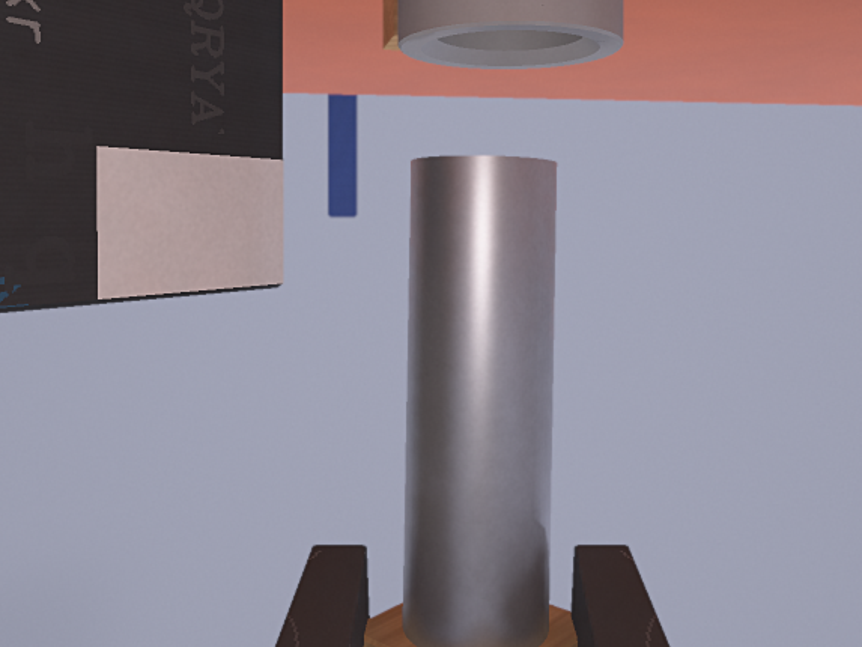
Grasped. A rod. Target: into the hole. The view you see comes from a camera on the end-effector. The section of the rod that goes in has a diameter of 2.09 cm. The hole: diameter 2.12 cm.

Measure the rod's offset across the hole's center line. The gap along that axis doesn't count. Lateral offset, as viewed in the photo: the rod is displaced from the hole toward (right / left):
Left

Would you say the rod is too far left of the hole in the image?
Yes
